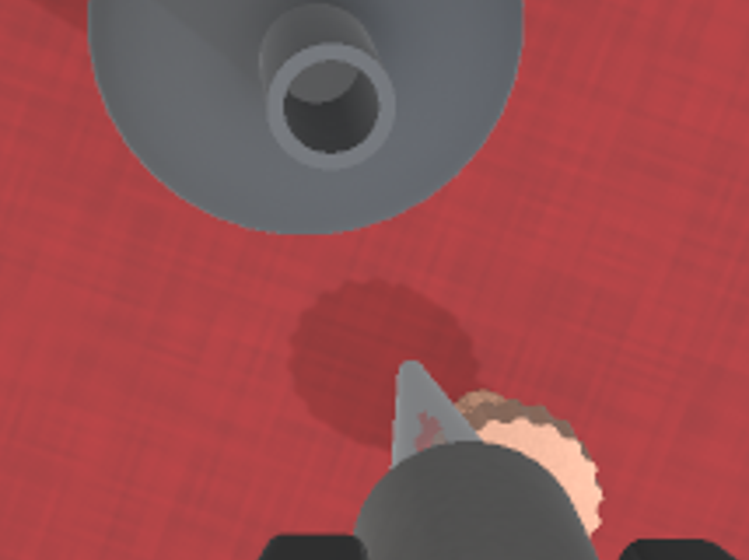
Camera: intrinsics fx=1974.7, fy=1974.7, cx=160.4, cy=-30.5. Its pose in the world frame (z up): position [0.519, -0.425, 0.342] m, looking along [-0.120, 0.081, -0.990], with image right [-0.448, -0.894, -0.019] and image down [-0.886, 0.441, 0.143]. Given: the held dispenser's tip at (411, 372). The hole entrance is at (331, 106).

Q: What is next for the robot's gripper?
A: It's lined up and straight, so push it straight in.

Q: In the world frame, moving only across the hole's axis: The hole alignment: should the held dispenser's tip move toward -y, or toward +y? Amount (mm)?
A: -y, 0.1 mm

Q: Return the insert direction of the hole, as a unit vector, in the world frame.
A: [0.00, 0.00, -1.00]

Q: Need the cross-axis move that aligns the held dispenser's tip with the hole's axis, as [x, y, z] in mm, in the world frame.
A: [-0.4, -0.1, 0.0]

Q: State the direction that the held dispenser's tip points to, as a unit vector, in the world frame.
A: [0.00, 0.00, -1.00]
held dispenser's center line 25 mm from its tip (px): (460, 528)
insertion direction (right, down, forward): [0.02, -0.14, 0.99]
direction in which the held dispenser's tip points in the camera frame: [0.02, -0.14, 0.99]

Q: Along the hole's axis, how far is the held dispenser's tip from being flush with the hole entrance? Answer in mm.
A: Hard to tell when looking along the axis: probably 82 to 106 mm. A side view would help.
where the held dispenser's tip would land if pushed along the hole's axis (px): (328, 103)
